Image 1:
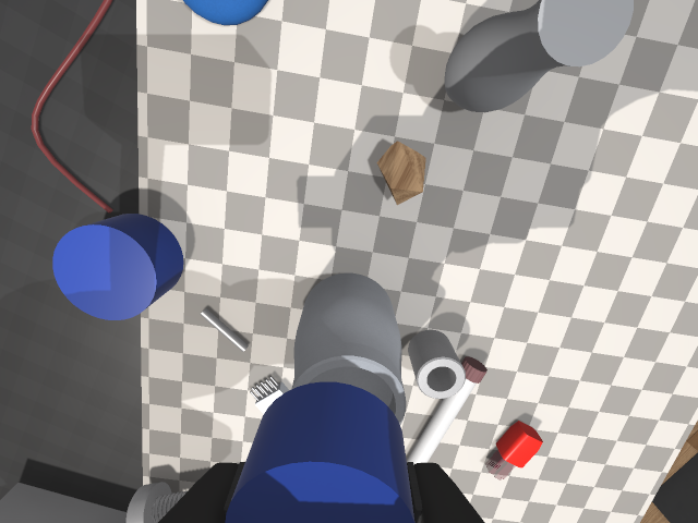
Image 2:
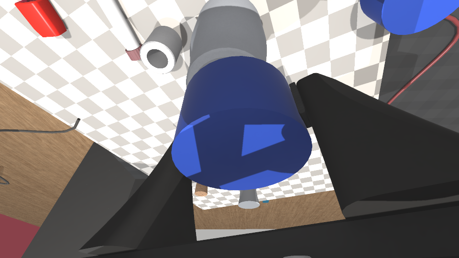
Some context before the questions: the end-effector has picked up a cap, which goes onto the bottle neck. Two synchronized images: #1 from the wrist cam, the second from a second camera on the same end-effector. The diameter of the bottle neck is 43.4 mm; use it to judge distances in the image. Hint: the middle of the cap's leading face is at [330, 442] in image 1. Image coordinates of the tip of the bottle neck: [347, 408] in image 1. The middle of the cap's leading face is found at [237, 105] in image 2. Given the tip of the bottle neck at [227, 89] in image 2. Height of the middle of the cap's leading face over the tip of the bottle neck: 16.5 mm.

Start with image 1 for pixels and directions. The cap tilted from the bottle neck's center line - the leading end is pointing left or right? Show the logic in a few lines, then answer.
Leading end at [330, 442]
20 mm back along its center line: [323, 501]
If it were straight, that would be at [326, 500]
The difference has a component of 2.8 px left
At about 3.7 px/mm, that's 2.8 / 3.7 = 0.8 mm
Its rear end leans asin(0.8 / 20) = 2° that way, so its leading end points right
=> right
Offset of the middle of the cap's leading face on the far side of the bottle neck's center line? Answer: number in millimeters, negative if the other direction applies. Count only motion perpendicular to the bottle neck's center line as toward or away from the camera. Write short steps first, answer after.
Image 1: leading end at [330, 442], bottle neck at [347, 408]
Image 2: leading end at [237, 105], bottle neck at [227, 89]
Let g be the gap along the axis, d the offset away from image 1's camera, and s the offset to the right in image 1
s ≈ -5.6 mm
In image 1 it looks 10.4 mm out along the axis: 0.64 g + 0.77 d + 0.02 s = 10.4
In image 2 it looks 7.3 mm out along the axis: 0.59 g - 0.68 d + 0.44 s = 7.3
Solving: g = 16.5 mm, d = -0.1 mm
=> -0.1
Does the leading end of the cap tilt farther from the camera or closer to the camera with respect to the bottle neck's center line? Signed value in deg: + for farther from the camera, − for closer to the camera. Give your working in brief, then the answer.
If it were straight, the cap would be seen about 45° from end-on
It's seen about 45° from end-on
Its rear end leans 45 - 45 = 0°
=> 0
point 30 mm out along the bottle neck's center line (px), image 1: [347, 480]
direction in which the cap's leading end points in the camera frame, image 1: [0.04, -0.31, 0.95]
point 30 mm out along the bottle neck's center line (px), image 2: [226, 132]
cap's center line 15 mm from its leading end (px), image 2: [239, 130]
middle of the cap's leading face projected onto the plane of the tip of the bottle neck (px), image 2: [236, 84]
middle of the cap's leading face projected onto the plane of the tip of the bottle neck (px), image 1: [332, 407]
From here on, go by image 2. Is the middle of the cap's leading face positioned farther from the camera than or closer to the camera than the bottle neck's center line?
closer
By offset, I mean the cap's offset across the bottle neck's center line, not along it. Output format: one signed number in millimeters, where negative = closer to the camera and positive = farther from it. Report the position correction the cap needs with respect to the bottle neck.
2.8
